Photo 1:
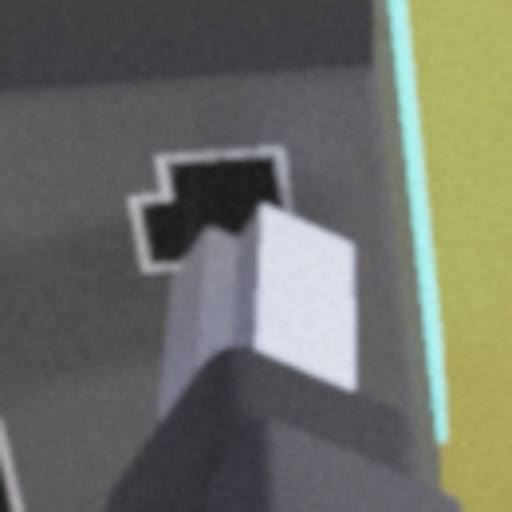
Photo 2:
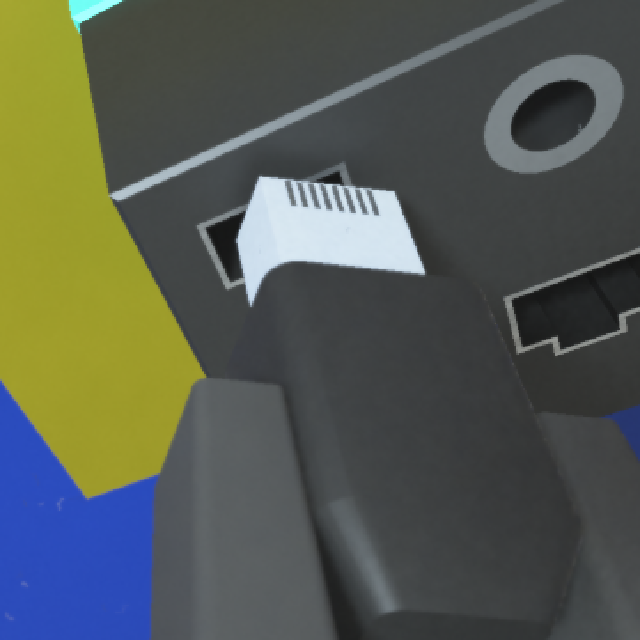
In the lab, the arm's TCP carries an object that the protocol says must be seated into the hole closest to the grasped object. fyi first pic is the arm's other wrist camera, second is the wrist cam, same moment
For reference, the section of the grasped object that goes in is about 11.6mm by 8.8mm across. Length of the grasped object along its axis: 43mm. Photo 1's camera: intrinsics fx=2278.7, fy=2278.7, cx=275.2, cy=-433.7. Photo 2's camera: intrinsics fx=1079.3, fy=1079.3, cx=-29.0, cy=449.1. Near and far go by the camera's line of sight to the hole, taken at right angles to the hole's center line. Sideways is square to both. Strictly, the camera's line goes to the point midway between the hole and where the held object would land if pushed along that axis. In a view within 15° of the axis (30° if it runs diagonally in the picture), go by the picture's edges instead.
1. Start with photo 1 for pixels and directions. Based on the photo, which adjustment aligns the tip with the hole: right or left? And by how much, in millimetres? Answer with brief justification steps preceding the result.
Tip at (264, 282), hole at (231, 227)
Gap along the axis ≈ 2.2 mm
Pushed straight in, it lands at (265, 257)
Its miss has a component of 35.1 px right
Scale that way ≈ 15.24 px/mm
Offset = 35.1 / 15.24 = 2.3 mm
Answer: left, 2.3 mm

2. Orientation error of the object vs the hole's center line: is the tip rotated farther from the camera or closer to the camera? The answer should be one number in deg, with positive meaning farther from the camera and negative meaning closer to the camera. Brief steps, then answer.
If it were straight, the object would be seen about 46° from end-on
It's seen about 43° from end-on
Its rear end leans 46 - 43 = 3° closer to the camera, so its tip points farther from the camera
Answer: +3

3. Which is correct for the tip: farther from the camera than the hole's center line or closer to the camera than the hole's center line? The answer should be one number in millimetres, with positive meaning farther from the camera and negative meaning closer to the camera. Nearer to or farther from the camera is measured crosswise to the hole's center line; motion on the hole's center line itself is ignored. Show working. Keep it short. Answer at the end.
Photo 1: tip at (264, 282), hole at (231, 227)
Photo 2: tip at (313, 214), hole at (282, 228)
Let g be the gap along the axis, d the offset away from photo 1's camera, and s the offset to the right in photo 1
s ≈ 2.3 mm
In photo 1 it looks 3.3 mm out along the axis: 0.7 g + 0.71 d - 0.01 s = 3.3
In photo 2 it looks 2.8 mm across the axis (right is positive): 0.99 d + 0.11 s = 2.8
Solving: g = 2.1 mm, d = 2.6 mm
Answer: +2.6

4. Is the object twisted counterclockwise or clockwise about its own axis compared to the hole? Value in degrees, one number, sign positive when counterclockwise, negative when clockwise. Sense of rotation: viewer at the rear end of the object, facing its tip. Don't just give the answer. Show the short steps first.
Across its tip, its midline runs from (205, 256) to (323, 308)
Matched to the hole, that would run from (197, 286) to (332, 278)
So it's rolled about 35° clockwise
Answer: -35
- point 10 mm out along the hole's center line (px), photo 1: (225, 346)
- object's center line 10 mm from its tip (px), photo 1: (259, 398)
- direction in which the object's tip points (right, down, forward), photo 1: [0.03, -0.43, 0.90]
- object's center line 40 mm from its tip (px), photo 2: (426, 606)
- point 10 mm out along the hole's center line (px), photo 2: (307, 299)
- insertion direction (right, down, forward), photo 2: [-0.01, -0.73, 0.68]
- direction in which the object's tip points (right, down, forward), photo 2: [0.03, -0.75, 0.66]
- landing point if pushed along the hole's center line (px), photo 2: (307, 199)
